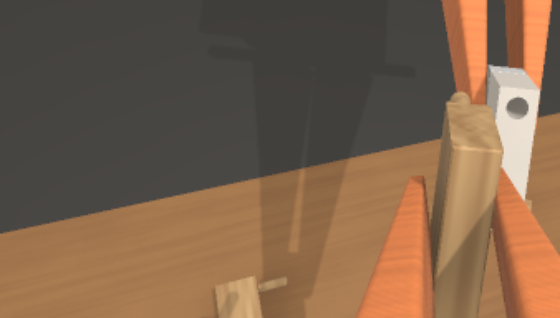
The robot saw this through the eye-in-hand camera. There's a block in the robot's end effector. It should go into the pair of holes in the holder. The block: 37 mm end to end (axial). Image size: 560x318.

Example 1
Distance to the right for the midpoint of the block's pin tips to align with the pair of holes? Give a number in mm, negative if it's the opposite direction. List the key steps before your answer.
Leading end at (452, 151), pair of holes at (510, 160)
Gap along the axis ≈ 2.3 mm
Pushed straight in, it lands at (452, 148)
Its miss has a component of 51.7 px to the left
Scale that way ≈ 4.29 px/mm
Offset = 51.7 / 4.29 = 12.1 mm
Final answer: 12.1
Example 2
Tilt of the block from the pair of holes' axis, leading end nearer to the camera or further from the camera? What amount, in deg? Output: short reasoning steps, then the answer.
Leading end at (452, 151)
30 mm back along its center line: (461, 223)
If it were straight, that would be at (463, 205)
The difference has a component of 16.3 px further from the camera
At about 5.11 px/mm, that's 16.3 / 5.11 = 3.2 mm
Its tail end leans asin(3.2 / 30) = 6° that way, so its leading end points nearer to the camera
Final answer: nearer, 6°
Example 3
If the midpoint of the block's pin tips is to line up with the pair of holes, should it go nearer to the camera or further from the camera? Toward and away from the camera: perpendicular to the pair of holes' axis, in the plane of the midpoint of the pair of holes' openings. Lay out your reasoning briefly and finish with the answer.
Leading end at (452, 151), pair of holes at (510, 160)
Gap along the axis ≈ 2.3 mm
Pushed straight in, it lands at (452, 148)
Its miss has a component of 29.7 px nearer to the camera
Scale that way ≈ 4.1 px/mm
Offset = 29.7 / 4.1 = 7.2 mm
Final answer: further
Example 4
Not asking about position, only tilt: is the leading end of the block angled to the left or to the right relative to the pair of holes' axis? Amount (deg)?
right, 3°
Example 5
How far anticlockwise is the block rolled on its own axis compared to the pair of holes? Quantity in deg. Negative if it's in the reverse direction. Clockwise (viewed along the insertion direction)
0
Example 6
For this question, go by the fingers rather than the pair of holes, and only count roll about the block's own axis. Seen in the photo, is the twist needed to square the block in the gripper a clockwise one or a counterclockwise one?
It's a counterclockwise twist.
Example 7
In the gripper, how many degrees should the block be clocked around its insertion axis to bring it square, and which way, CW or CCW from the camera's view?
12° CCW
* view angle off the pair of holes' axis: 22°
